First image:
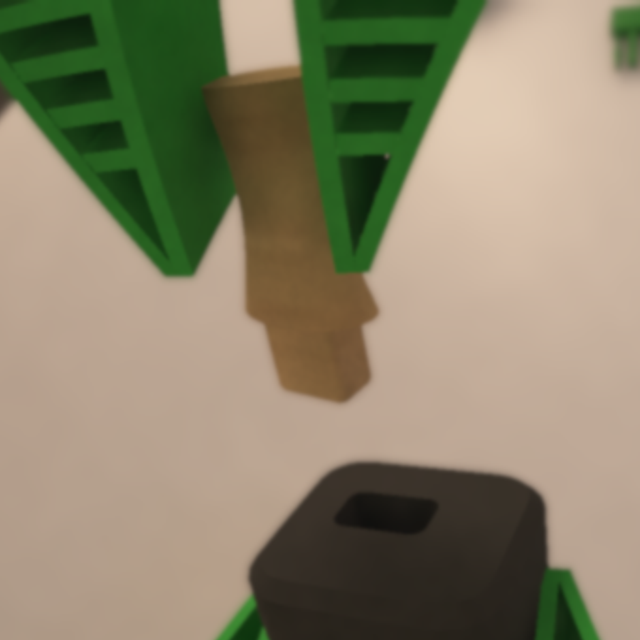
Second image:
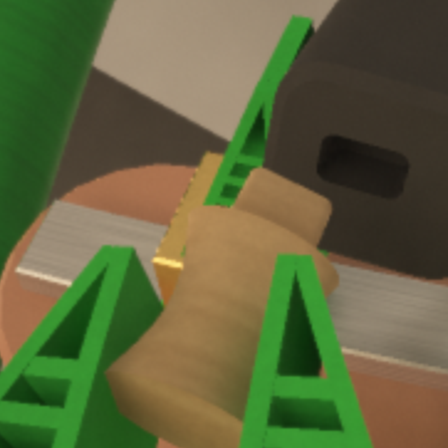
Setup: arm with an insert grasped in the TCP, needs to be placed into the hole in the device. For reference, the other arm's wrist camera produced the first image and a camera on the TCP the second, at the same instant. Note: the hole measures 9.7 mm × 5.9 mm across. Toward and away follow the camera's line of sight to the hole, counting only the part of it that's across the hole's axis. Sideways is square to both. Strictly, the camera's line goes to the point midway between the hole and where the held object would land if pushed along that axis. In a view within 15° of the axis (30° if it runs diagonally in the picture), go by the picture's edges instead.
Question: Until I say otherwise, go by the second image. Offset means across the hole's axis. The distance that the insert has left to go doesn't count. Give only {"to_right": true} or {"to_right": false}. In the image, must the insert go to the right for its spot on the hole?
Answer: {"to_right": true}
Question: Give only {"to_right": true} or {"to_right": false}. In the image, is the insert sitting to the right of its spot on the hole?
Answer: {"to_right": false}
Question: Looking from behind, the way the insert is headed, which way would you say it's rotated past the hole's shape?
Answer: Clockwise.
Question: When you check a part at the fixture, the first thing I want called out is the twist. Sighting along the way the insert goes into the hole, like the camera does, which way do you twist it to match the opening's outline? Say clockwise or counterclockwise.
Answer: counterclockwise
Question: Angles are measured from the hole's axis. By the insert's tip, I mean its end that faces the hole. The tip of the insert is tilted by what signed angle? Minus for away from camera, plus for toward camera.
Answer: +7°
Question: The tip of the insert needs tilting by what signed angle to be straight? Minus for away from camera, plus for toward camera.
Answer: -7°
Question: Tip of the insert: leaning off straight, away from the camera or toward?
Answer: Toward
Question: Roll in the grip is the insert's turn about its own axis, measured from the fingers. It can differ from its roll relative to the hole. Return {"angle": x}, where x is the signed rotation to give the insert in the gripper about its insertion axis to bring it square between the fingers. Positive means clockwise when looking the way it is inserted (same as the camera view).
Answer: {"angle": -26}
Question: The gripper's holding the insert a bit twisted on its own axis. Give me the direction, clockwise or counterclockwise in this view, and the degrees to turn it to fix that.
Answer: Counterclockwise, 26°
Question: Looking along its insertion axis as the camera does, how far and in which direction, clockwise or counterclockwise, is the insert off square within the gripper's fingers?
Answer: It's 26° clockwise off square in the fingers.
